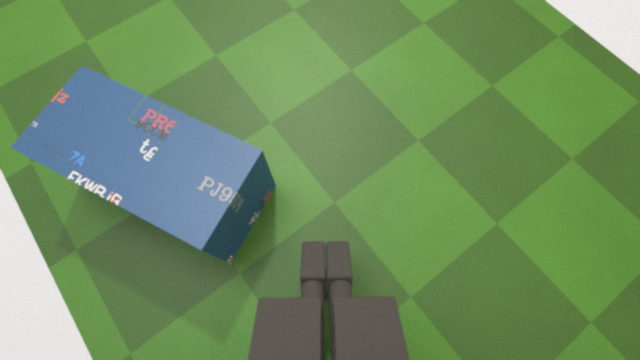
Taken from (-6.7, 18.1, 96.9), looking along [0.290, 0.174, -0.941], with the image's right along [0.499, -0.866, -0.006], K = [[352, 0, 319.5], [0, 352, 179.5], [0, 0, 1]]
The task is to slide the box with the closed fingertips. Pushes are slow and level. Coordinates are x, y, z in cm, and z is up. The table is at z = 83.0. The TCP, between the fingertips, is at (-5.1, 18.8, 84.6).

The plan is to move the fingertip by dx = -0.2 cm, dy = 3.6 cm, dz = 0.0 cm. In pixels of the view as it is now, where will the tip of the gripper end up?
(237, 207)

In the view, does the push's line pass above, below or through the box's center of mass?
Through it

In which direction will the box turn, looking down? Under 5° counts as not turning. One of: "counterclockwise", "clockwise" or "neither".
neither
